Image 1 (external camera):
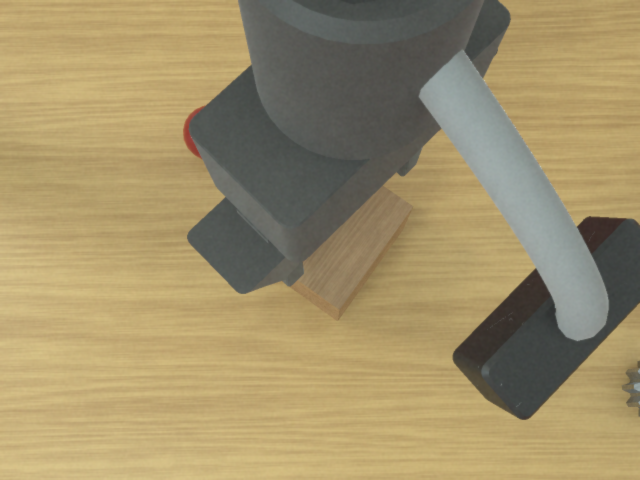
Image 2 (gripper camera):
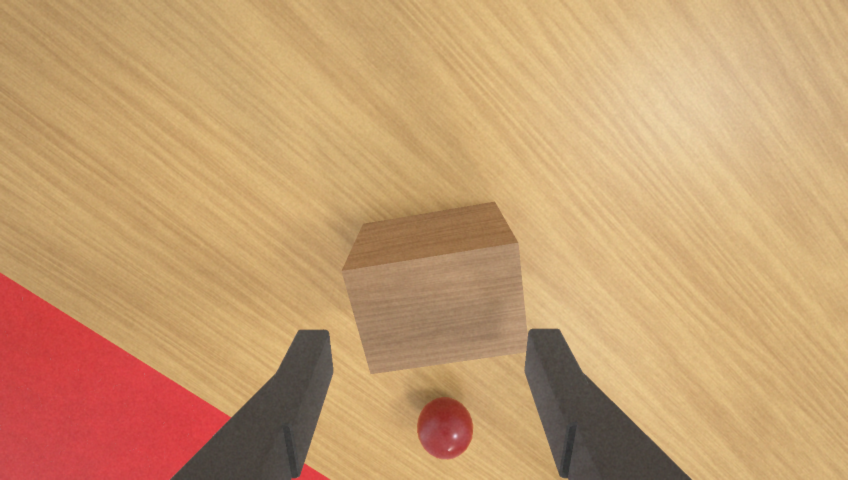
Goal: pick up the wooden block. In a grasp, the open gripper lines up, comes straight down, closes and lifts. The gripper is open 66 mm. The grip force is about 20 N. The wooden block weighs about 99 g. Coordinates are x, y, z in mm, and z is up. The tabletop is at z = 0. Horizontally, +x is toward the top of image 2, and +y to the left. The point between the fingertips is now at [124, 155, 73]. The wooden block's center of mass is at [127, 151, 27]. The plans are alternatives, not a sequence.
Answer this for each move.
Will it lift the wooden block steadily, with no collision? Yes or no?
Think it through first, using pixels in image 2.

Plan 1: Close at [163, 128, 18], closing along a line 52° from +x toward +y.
Open fingertips: [431, 149] and [546, 241]
Their height above the table: 18 mm
Way in: clear.
The fingers overlap it by 35 mm from their tips.
They meet a corner or a slope.
That's too steep for friction to hold.
Answer: No

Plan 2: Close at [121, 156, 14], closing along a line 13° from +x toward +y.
Open fingertips: [411, 216] and [441, 336]
Their height above the table: 14 mm
Way in: clear.
The fingers overlap it by 39 mm from their tips.
Width at the pads: 47 mm
Once gripped, the pads press on it head-on.
Weight: about 99 g
Center of mass: [437, 281], 6 mm horizontally from the middle of where it's gripped
The pads can hold that.
Answer: Yes

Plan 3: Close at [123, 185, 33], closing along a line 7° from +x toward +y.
Open fingertips: [345, 226] and [371, 359]
Their height above the table: 33 mm
Way in: clear.
The fingers overlap it by 20 mm from their tips.
Width at the pads: 47 mm
Once gripped, the pads press on it head-on.
Weight: about 99 g
Center of mass: [437, 281], 31 mm horizontally from the middle of where it's gripped
The pads can hold that.
Answer: Yes

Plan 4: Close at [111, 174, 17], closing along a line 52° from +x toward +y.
Open fingertips: [330, 263] and [441, 337]
Their height above the table: 17 mm
Way in: clear.
The fingers overlap it by 36 mm from their tips.
They meet a corner or a slope.
That's too steep for friction to hold.
Answer: No

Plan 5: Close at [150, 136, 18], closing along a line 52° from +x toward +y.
Open fingertips: [413, 182] and [527, 268]
Their height above the table: 18 mm
Way in: clear.
The fingers overlap it by 35 mm from their tips.
They only catch its edge, so the first finger pushes it aside.
Answer: No

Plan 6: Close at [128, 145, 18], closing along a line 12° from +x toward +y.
Open fingertips: [437, 204] and [462, 330]
Their height above the table: 18 mm
Way in: clear.
The fingers overlap it by 35 mm from their tips.
Width at the pads: 47 mm
Once gripped, the pads press on it head-on.
Weight: about 99 g
Center of mass: [437, 281], 6 mm horizontally from the middle of where it's gripped
The pads can hold that.
Answer: Yes
